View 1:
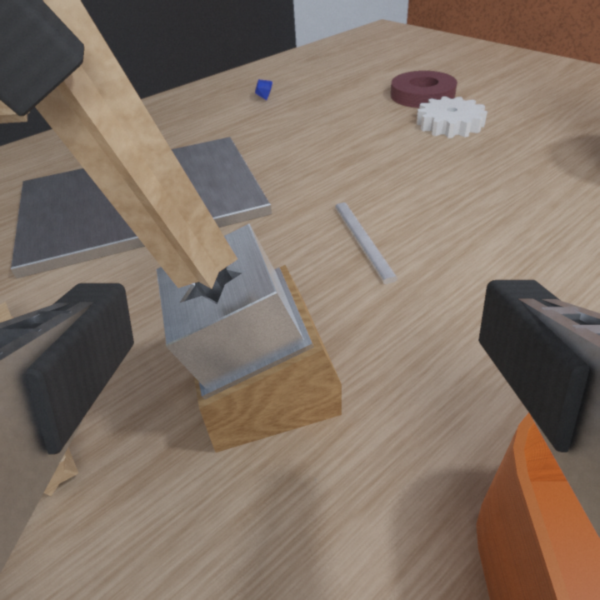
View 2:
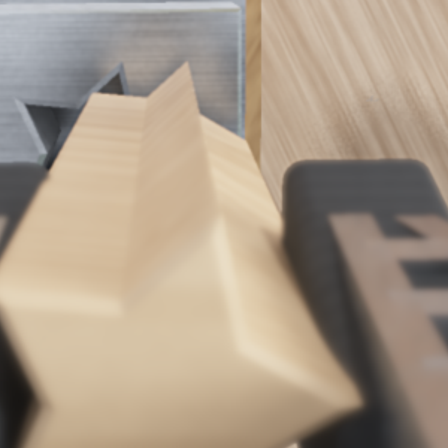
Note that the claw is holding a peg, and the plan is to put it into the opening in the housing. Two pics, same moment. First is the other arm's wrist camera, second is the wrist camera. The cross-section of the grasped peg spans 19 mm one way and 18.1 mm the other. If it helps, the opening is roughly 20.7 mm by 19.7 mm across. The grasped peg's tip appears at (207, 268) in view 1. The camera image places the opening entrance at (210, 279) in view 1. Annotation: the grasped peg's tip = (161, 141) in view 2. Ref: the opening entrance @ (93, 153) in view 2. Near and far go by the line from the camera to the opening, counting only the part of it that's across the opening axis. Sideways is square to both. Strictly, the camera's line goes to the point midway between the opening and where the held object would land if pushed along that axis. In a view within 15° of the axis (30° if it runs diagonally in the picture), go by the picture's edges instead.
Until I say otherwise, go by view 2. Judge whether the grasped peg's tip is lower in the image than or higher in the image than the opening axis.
higher
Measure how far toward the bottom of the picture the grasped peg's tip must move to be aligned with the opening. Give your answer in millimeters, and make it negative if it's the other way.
3.1
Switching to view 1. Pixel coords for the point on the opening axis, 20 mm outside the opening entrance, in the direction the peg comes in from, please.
(179, 234)
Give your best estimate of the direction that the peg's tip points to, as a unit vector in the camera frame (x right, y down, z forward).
[0.33, 0.63, 0.71]
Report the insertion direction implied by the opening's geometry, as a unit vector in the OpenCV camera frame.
[0.33, 0.63, 0.71]
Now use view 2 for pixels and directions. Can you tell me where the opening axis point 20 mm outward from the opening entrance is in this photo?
(84, 178)
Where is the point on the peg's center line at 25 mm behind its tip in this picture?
(161, 173)
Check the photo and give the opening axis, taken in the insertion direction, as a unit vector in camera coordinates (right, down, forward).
[0.01, -0.18, 0.98]
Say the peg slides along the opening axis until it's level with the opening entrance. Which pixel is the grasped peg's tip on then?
(162, 129)
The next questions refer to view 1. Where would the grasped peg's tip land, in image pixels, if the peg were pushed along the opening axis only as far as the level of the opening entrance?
(223, 292)
